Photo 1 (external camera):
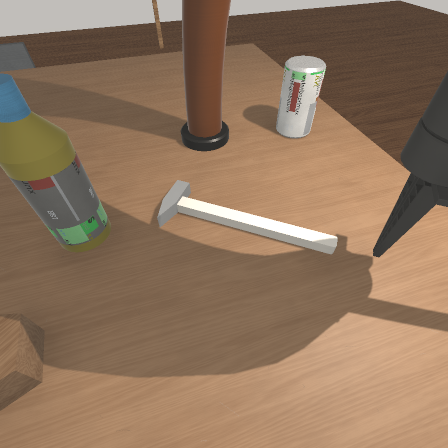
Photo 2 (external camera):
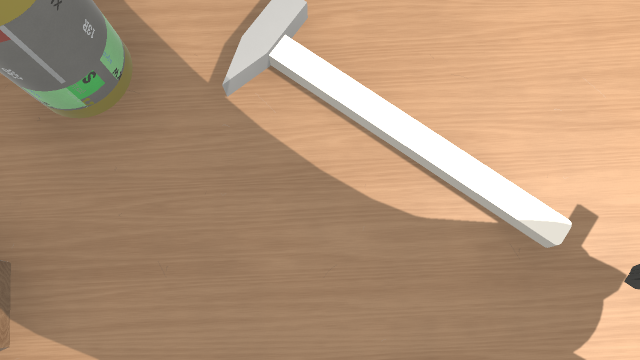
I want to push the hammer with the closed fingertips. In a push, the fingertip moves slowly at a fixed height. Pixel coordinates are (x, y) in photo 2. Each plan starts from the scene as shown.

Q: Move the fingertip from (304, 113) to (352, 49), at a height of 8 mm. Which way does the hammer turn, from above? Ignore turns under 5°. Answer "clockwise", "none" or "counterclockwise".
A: counterclockwise

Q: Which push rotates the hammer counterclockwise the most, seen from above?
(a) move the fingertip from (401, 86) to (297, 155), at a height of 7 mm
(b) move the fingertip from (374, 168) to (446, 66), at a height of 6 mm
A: (b)

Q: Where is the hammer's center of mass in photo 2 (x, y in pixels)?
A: (289, 52)

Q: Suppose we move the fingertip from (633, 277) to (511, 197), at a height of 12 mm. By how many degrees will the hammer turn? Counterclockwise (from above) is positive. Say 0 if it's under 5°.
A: 0

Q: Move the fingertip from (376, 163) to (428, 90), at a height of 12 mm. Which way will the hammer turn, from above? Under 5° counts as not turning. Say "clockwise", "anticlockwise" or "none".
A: anticlockwise

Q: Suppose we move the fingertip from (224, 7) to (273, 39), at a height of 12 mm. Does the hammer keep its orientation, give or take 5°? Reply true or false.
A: true
